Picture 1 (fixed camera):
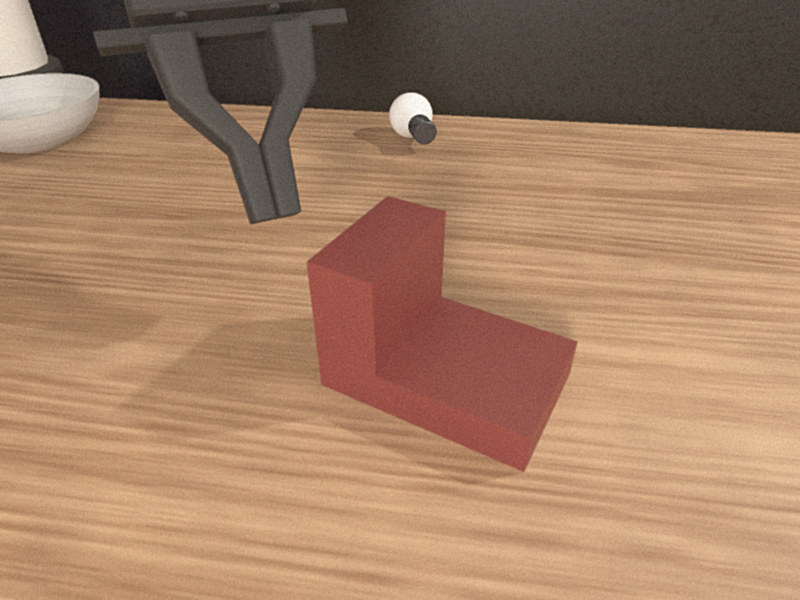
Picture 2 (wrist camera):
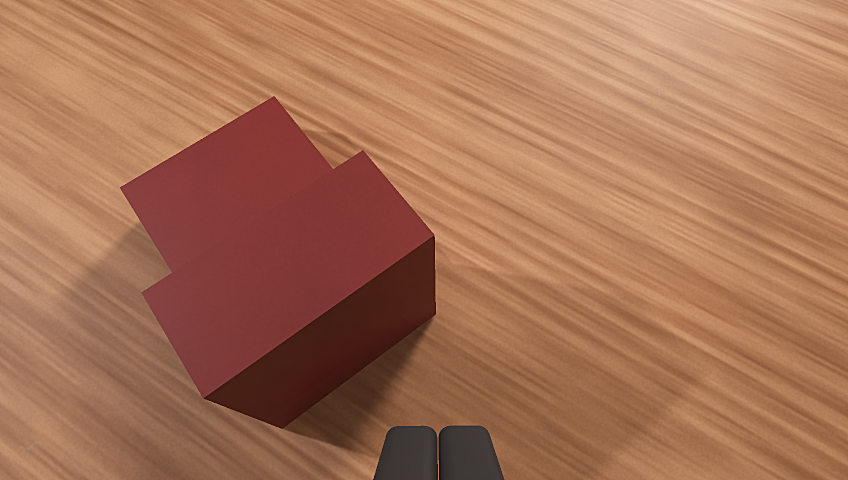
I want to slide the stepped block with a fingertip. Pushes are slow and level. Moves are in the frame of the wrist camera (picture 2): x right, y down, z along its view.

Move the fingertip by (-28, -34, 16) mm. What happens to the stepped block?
It slides along with almost no turn.
